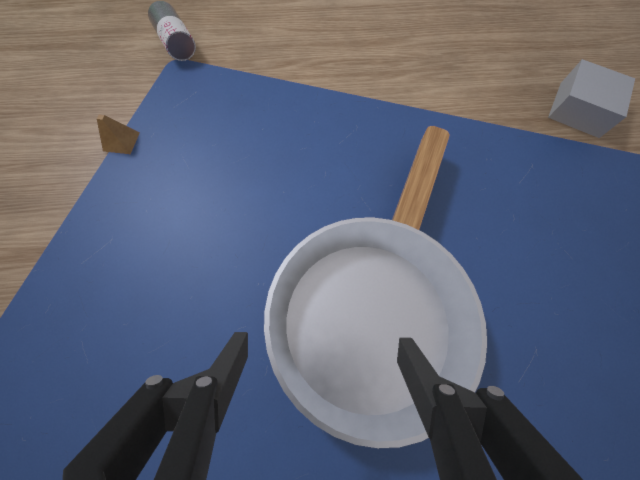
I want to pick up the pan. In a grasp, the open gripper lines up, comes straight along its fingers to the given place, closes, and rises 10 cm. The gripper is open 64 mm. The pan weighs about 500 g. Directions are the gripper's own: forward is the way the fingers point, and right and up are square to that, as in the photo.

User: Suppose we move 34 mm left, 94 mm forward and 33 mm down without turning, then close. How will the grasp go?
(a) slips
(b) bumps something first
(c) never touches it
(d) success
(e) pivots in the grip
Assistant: e

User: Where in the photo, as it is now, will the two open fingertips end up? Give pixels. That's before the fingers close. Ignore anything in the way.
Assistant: (233, 313) and (317, 316)

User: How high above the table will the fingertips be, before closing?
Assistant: 20 mm
